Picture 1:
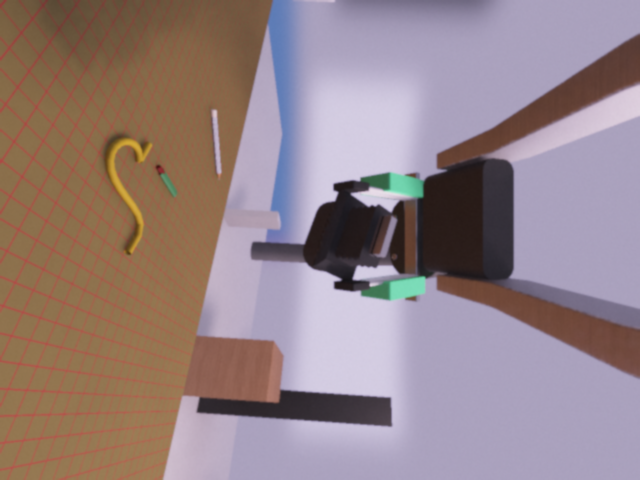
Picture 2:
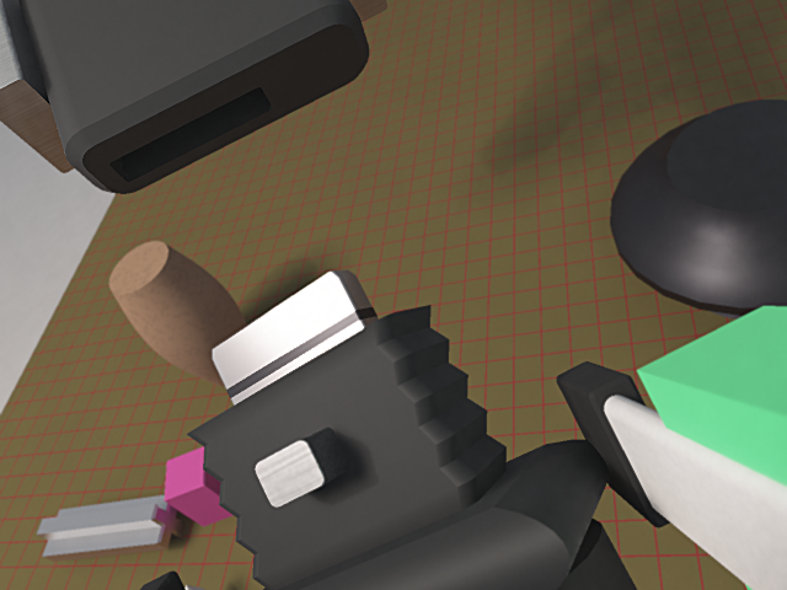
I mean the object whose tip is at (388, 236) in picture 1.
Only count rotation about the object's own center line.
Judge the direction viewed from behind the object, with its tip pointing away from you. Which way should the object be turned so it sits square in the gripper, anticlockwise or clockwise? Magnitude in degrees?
clockwise, 23 degrees
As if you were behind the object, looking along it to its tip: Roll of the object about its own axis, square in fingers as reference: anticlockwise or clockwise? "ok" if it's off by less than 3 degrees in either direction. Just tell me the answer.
anticlockwise
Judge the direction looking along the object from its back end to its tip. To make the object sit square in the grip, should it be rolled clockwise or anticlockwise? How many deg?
clockwise, 23 degrees
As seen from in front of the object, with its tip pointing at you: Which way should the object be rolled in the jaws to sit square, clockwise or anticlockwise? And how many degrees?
anticlockwise, 23 degrees
